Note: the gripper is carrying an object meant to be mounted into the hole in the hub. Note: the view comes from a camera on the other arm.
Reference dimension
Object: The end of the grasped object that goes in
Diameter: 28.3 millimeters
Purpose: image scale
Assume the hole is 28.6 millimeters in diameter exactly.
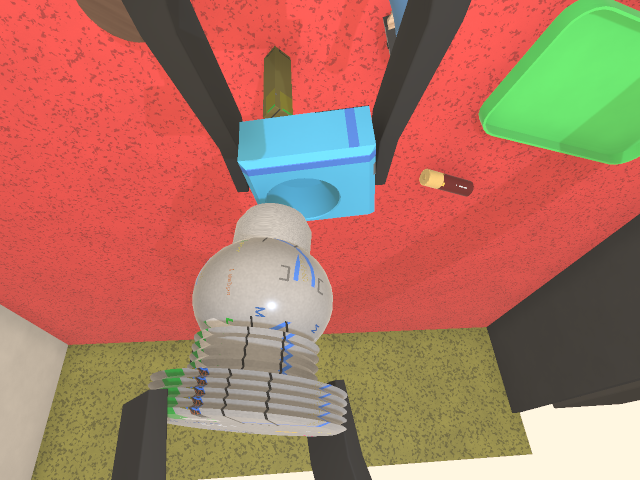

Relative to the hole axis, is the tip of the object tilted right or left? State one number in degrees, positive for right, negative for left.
7
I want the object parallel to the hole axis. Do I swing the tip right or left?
left
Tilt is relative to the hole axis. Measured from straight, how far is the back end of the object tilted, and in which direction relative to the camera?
2°, toward the camera
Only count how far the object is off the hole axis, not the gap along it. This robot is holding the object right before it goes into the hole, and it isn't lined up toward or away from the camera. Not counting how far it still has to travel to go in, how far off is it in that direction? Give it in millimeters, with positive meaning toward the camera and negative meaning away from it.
-1.8 mm
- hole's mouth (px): (303, 200)
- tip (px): (275, 220)
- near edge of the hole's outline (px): (303, 179)
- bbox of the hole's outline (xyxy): [266, 179, 339, 219]
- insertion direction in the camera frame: [-0.07, -0.87, 0.48]
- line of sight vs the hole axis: 57 degrees
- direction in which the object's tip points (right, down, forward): [0.06, -0.85, 0.53]
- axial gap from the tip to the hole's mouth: 7.6 mm
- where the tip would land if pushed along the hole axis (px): (275, 204)
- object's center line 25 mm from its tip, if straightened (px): (276, 281)
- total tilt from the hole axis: 8 degrees
